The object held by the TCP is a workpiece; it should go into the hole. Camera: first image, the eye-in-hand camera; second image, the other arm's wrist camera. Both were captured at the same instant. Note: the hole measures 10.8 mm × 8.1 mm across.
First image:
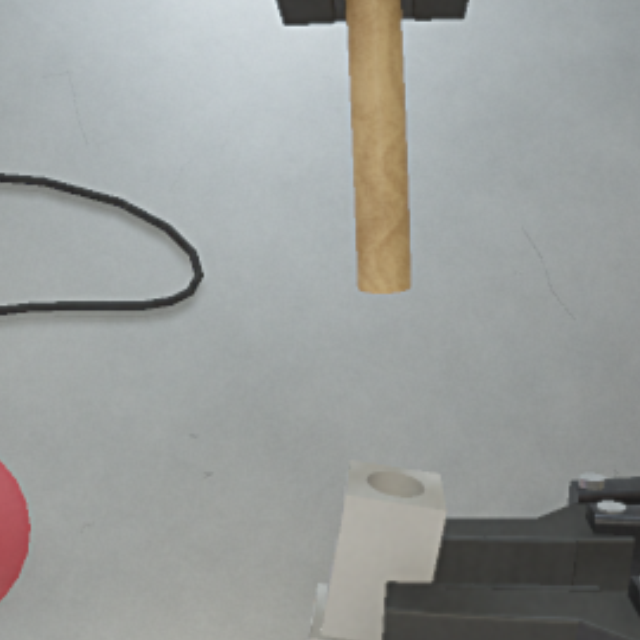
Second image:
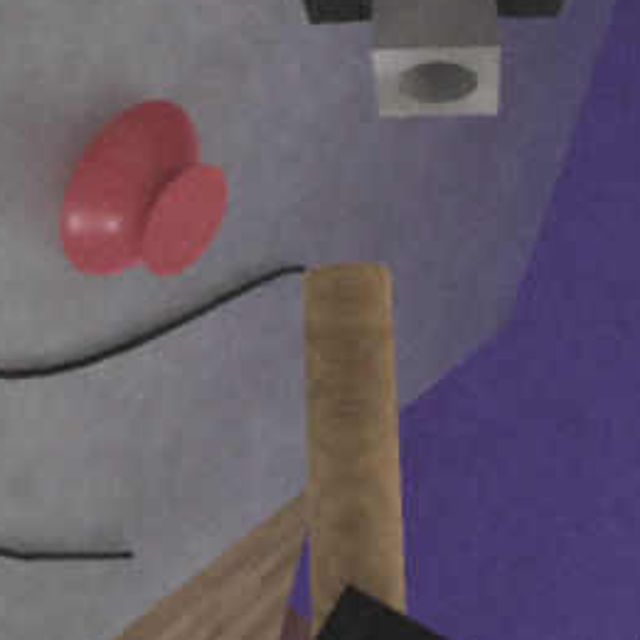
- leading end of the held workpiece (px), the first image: [384, 287]
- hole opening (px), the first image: [395, 484]
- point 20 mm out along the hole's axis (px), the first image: [421, 341]
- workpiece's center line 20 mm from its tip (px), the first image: [379, 146]
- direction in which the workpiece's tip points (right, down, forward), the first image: [0.05, 0.98, 0.17]
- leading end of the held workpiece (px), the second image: [346, 274]
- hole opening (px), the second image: [437, 83]
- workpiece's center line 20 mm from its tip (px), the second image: [352, 437]
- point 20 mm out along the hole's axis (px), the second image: [441, 210]
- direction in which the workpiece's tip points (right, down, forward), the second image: [-0.03, -0.95, 0.32]
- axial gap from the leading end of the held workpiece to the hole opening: 25 mm
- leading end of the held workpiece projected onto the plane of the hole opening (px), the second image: [350, 113]
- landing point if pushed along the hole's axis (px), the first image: [356, 453]
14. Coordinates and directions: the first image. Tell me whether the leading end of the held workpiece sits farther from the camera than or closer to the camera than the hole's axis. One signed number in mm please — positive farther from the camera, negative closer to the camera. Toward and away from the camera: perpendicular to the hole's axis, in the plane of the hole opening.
11
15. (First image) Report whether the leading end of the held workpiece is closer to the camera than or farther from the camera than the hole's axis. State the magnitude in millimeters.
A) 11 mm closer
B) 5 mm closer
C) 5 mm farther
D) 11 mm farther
D
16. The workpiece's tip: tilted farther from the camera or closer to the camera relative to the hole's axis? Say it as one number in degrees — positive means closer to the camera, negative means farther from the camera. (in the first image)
-3.3
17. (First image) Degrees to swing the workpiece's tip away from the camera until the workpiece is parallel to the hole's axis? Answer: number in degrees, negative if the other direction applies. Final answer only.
-3.3
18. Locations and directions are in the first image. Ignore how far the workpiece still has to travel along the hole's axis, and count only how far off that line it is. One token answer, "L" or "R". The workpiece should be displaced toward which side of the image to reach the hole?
R
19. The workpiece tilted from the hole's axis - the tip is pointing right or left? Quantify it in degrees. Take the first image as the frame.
10.5 degrees right
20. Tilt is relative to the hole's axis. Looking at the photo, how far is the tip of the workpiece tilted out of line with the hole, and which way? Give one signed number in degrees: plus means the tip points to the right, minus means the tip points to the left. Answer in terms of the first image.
10.5°
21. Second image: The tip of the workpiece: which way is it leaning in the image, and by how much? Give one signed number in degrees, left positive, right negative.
3.3°
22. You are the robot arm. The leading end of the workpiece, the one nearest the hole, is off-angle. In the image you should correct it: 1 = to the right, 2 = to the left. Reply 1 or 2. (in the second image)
1
